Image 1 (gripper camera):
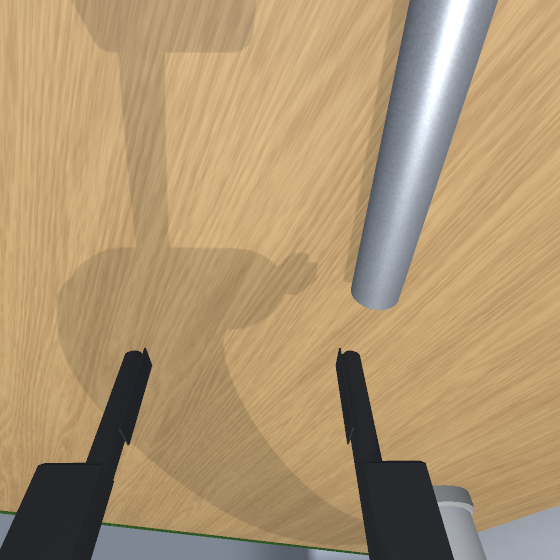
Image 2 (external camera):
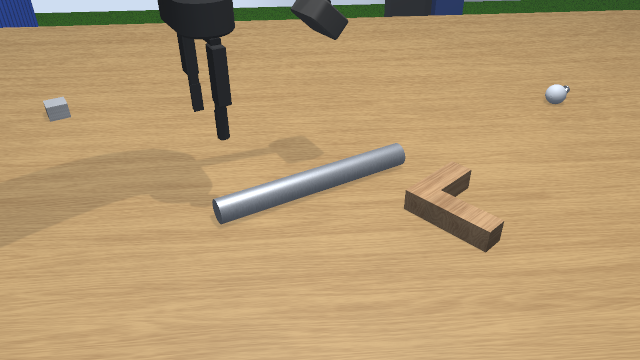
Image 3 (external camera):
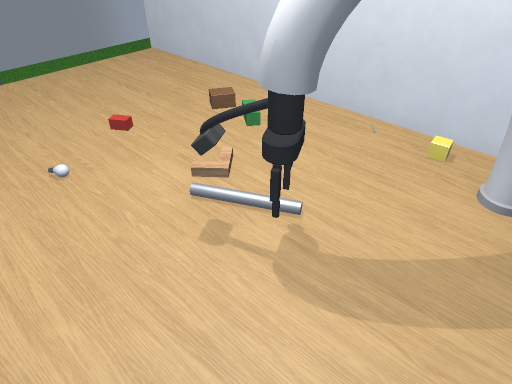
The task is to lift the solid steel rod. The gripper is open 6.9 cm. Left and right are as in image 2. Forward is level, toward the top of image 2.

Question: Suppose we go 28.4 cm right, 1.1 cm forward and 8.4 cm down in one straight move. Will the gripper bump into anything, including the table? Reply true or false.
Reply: true
